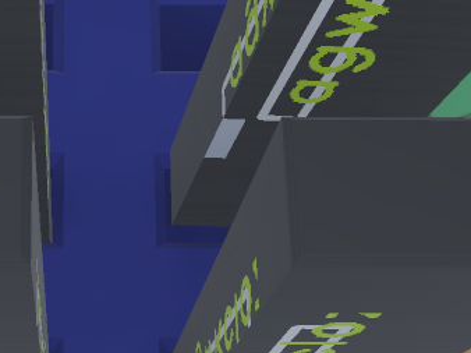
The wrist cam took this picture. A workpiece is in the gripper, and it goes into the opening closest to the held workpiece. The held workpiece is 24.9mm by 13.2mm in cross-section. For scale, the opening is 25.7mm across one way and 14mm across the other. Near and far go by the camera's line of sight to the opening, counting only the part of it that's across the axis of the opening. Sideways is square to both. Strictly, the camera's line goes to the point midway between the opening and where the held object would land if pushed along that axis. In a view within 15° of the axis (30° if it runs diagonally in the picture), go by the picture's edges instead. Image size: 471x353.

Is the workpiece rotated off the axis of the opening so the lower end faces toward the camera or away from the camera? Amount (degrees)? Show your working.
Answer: If it were straight, the workpiece would be seen about 32° from end-on
It's seen about 30° from end-on
Its upper end leans 32 - 30 = 2° toward the camera, so its lower end points away from the camera
Final answer: away, 2 degrees
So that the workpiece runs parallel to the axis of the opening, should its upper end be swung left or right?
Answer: left
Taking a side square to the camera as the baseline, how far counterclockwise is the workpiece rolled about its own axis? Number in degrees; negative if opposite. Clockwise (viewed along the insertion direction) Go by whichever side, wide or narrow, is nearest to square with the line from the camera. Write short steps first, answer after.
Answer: Across its lower end, its midline runs from (174, 189) to (310, 194)
Square to the camera, that would run from (184, 155) to (302, 228)
So it's rolled about 32° counterclockwise
Final answer: 32
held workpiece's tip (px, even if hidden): (243, 192)
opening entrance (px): (241, 200)
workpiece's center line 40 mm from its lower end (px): (342, 36)
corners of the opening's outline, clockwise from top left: (165, 162), (313, 163), (319, 238), (167, 237)
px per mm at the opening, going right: 5.9
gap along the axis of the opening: 2.5 mm
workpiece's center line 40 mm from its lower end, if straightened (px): (321, 18)
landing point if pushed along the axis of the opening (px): (239, 199)
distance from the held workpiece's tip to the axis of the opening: 0.3 mm
